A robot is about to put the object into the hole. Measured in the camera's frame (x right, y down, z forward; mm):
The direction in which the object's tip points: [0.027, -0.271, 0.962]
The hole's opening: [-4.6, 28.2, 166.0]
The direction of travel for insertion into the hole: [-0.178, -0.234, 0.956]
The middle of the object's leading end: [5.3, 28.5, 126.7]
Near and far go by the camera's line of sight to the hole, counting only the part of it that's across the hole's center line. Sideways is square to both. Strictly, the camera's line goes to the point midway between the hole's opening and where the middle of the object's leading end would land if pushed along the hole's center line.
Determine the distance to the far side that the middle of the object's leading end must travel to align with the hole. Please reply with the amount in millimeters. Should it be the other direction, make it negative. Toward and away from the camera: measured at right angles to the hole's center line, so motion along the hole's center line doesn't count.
7.4
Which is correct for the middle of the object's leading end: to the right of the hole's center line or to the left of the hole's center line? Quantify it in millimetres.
6.0 mm right
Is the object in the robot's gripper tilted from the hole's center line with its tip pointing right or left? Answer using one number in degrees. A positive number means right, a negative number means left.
12
